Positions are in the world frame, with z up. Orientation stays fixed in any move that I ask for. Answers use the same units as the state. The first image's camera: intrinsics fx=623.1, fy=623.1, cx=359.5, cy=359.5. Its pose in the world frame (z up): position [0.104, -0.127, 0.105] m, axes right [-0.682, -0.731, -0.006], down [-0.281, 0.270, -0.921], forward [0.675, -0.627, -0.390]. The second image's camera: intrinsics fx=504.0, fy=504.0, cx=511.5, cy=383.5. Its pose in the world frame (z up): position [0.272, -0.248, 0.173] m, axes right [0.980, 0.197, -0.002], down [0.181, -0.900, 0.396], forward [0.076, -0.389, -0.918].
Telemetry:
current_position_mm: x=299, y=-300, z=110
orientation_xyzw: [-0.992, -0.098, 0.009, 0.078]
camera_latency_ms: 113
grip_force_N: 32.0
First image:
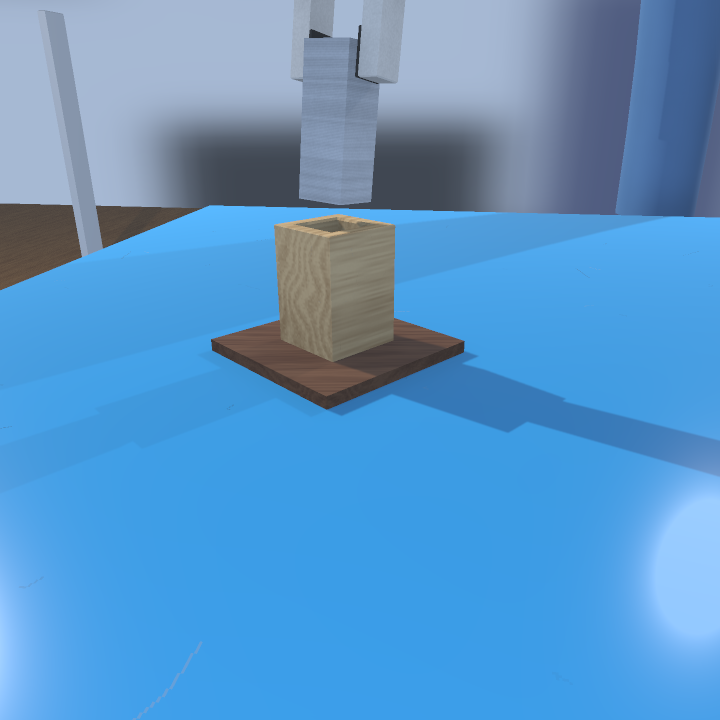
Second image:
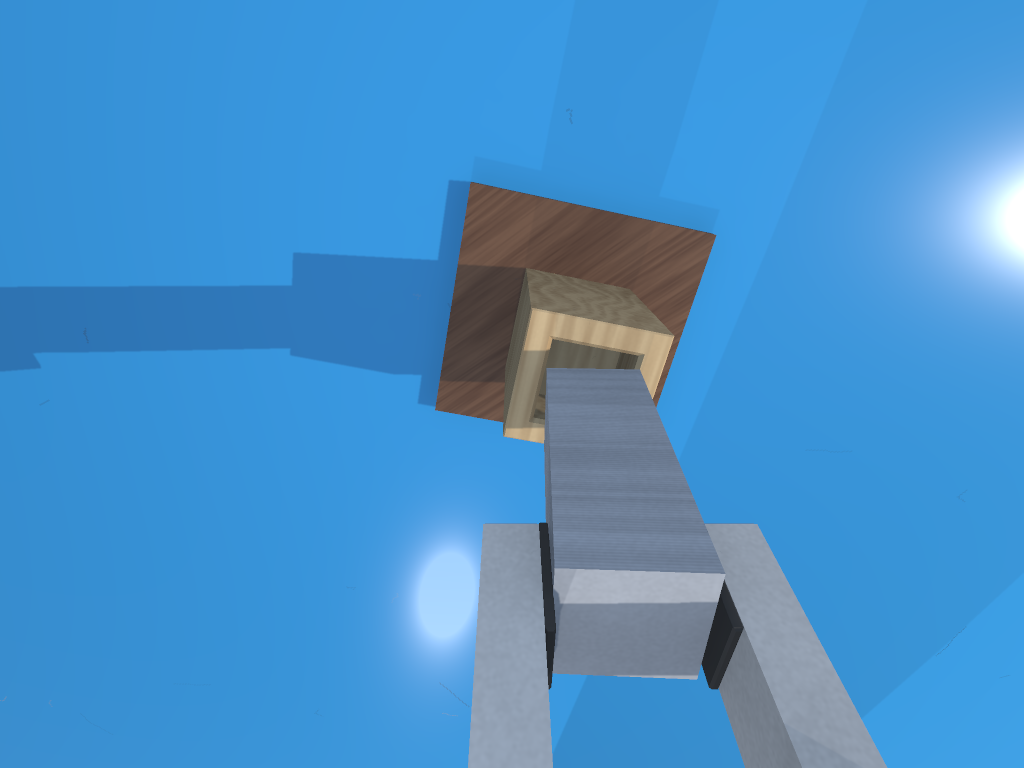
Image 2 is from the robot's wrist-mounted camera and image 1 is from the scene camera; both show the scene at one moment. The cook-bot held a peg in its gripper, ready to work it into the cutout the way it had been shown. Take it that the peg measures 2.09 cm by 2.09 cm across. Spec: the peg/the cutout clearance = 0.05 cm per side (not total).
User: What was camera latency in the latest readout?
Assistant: 113 ms
